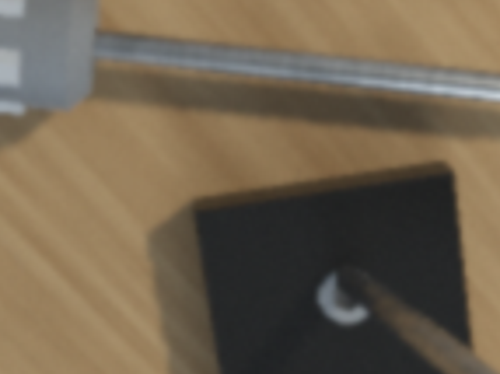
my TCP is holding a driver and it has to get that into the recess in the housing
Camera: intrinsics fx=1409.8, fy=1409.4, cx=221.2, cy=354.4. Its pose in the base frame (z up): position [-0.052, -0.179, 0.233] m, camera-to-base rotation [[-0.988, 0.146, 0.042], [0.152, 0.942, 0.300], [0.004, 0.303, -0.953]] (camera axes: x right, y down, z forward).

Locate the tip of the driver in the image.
(346, 277)
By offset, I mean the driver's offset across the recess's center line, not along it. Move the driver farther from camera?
Yes
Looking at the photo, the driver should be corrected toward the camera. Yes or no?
No
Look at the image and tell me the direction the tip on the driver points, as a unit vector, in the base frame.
[0.25, -0.06, -0.97]
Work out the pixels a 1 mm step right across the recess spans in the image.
6.2
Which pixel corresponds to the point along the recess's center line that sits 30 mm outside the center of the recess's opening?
(366, 353)
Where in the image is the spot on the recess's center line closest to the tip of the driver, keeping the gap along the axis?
(348, 300)
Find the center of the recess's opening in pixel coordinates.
(348, 297)
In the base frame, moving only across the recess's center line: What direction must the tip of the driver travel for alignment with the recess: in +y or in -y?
+y
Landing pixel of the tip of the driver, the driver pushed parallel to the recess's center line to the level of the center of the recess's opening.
(345, 274)
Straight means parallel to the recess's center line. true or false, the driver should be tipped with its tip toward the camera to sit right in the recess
false
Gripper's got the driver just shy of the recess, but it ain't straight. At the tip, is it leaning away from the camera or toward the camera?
Toward
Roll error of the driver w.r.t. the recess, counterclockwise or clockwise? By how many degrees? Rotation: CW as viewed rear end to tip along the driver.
Hard to tell from this view: probably between 19 degrees clockwise and 11 degrees counterclockwise. A closer look or another angle would help.
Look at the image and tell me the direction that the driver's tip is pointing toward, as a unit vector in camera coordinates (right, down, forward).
[-0.26, -0.32, 0.91]
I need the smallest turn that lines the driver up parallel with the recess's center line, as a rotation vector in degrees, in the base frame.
[4, 15, 0]
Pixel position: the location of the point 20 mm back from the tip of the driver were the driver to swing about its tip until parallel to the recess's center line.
(358, 311)
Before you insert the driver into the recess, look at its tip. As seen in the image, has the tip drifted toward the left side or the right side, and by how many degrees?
The left side, 14 degrees
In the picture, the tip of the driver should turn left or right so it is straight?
right
